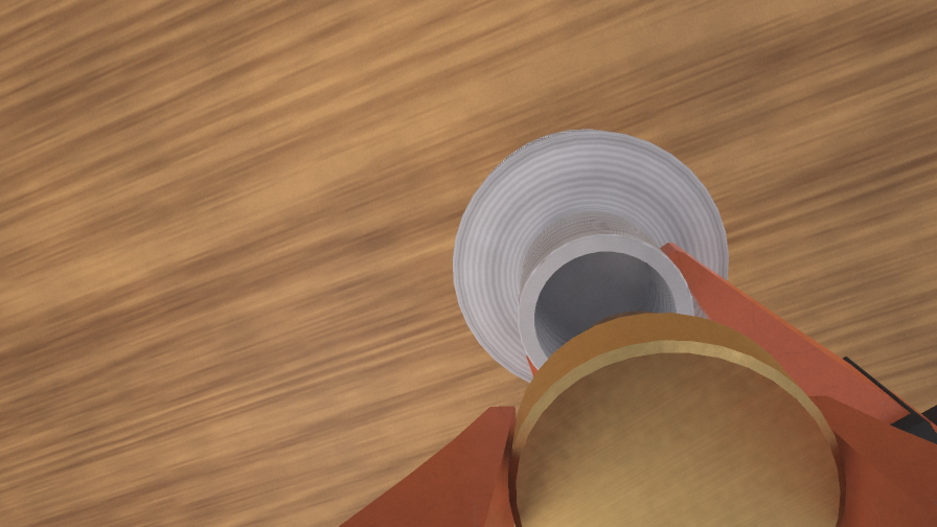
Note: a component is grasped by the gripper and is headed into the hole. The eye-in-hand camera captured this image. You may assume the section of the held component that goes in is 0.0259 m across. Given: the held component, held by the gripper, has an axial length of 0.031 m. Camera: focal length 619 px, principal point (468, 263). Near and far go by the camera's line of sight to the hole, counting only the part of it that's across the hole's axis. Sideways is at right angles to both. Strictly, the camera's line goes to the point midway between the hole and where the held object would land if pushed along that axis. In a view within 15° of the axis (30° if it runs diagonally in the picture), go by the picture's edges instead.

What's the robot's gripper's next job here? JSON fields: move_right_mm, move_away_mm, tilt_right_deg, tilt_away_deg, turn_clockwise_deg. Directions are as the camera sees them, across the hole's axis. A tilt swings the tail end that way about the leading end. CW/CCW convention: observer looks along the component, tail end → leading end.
{"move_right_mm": -1.7, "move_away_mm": -4.1, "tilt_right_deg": 2, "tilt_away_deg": 1, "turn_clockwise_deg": 0}

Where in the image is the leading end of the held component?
(638, 382)

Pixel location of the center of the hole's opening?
(604, 319)

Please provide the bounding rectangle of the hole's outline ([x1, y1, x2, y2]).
[534, 251, 676, 385]

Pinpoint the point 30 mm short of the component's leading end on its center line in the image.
(669, 492)

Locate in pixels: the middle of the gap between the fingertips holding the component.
(651, 427)

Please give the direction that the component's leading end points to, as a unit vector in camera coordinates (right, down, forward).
[0.15, -0.23, 0.96]

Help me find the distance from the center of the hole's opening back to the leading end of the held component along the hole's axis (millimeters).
22 mm

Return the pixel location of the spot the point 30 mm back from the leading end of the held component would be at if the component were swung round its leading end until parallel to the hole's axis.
(680, 492)

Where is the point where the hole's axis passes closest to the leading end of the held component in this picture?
(619, 362)

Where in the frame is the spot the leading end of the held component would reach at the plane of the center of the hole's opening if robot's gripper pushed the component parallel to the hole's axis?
(620, 336)
